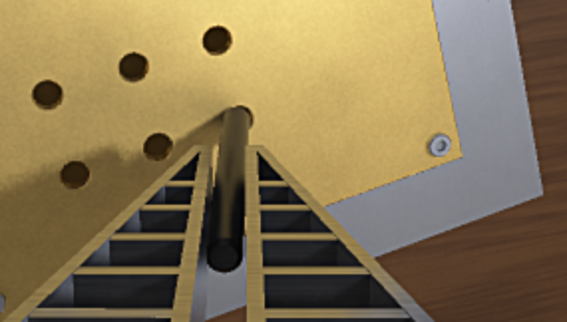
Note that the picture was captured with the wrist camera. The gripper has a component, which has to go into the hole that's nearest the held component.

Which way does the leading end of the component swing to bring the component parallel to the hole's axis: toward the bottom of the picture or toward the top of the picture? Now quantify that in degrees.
1° down
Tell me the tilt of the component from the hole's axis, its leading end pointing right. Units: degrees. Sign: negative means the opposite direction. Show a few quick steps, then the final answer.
Leading end at (236, 118)
50 mm back along its center line: (227, 215)
If it were straight, that would be at (313, 205)
The difference has a component of 82.9 px left
At about 6.03 px/mm, that's 82.9 / 6.03 = 13.7 mm
Its back end leans asin(13.7 / 50) = 16° that way, so its leading end points right
So: 16
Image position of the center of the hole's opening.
(239, 120)
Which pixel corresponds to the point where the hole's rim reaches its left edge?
(225, 121)
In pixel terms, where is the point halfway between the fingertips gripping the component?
(229, 180)
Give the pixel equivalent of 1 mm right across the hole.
4.6
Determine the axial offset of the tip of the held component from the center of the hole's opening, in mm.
0.7
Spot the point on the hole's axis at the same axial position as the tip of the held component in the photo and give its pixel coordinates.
(240, 121)
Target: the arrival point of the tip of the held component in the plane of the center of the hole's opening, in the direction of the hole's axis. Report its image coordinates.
(235, 117)
